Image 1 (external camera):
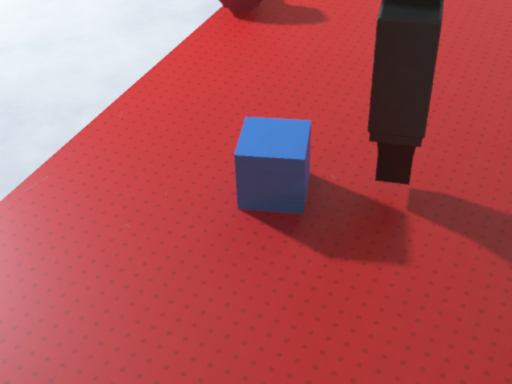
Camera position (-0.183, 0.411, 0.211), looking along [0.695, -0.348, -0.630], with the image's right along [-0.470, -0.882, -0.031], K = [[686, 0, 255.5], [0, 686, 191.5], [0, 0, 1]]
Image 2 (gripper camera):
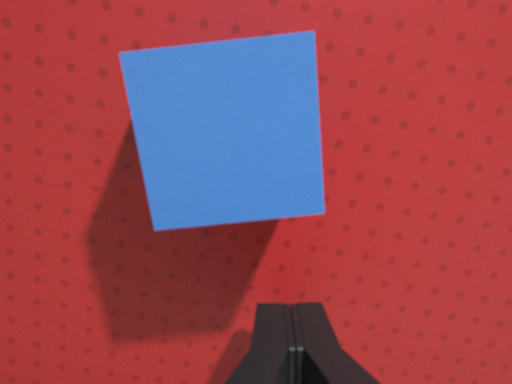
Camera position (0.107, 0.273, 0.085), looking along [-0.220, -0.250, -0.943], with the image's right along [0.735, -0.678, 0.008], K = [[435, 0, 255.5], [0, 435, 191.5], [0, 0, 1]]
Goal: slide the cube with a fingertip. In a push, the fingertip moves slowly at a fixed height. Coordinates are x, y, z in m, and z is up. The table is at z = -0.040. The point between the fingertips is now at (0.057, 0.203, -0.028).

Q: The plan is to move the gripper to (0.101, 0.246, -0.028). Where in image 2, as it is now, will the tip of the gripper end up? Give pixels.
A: (306, 136)

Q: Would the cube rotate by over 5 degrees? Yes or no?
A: Yes
